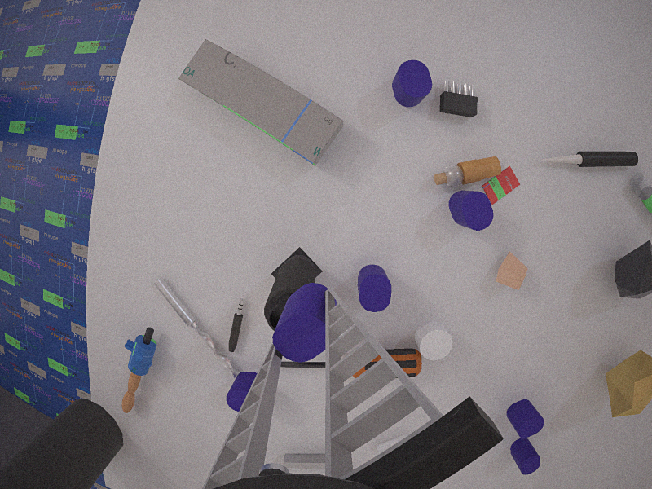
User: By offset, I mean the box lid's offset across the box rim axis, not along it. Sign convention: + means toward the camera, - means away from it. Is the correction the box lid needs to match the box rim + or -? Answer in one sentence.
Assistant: The correction is -.
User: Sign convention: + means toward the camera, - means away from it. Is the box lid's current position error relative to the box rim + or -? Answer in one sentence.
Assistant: The error is +.
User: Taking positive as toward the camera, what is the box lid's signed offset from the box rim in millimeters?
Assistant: +12.4 mm
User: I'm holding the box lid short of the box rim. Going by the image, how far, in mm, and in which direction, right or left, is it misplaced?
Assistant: 11.8 mm, right
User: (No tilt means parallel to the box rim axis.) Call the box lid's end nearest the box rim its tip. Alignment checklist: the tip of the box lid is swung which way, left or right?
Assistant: right
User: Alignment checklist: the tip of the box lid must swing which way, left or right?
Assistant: left
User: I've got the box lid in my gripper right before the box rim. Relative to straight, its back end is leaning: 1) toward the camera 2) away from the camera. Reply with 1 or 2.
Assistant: 2
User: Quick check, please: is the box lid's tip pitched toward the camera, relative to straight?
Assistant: Yes
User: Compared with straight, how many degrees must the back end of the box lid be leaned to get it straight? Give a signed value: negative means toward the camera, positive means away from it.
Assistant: -7.8°
